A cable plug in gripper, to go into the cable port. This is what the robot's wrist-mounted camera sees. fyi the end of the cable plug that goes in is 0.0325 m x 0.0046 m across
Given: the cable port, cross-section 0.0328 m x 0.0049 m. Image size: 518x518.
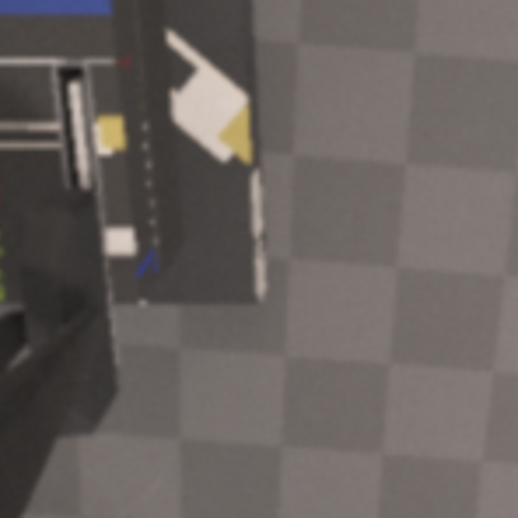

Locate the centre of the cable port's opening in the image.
(80,158)
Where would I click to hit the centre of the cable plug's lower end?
(97,280)
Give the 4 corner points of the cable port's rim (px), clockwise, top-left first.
(55,64), (84,64), (104,247), (77,247)
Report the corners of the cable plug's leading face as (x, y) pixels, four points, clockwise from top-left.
(74,192), (100,191), (119,364), (93,364)
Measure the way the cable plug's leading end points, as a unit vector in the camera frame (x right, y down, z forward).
[-0.02, -0.28, 0.96]
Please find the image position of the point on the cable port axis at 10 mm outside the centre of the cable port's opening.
(61,175)
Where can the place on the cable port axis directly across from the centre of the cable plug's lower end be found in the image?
(77,162)
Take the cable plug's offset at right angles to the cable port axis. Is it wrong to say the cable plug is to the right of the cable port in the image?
No
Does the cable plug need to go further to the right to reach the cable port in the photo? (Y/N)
N
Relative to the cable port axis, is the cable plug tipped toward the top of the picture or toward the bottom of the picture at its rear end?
up
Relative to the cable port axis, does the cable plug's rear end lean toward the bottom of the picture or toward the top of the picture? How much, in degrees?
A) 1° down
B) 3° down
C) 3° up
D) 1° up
C
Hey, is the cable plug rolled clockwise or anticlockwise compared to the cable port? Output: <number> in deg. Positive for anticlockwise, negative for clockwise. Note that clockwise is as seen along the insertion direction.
1
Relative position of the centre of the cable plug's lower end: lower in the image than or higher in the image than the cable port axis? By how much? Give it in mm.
lower, 21.9 mm
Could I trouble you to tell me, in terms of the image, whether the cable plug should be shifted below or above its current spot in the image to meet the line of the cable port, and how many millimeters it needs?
Above, 21.9 mm
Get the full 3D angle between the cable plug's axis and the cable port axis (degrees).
4°
